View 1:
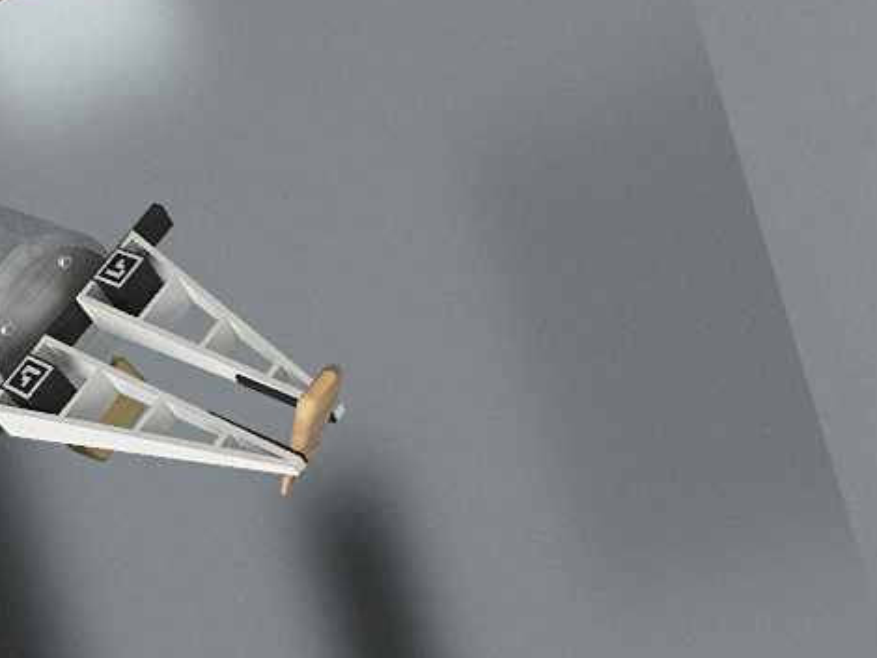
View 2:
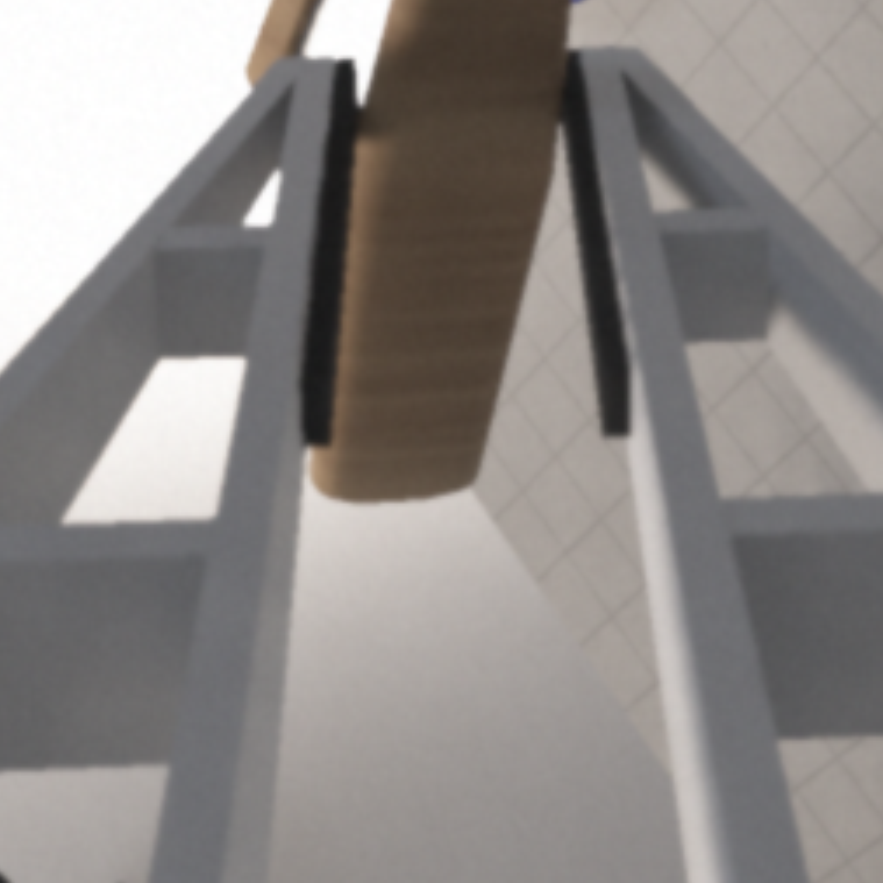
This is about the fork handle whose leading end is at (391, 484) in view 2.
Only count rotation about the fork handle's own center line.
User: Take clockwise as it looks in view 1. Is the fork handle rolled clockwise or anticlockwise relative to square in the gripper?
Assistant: Clockwise

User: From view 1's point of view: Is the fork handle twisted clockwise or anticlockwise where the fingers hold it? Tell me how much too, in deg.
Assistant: Clockwise, 5°

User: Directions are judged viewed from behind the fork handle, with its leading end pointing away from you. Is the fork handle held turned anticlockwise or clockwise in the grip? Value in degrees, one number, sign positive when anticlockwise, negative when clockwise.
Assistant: 5
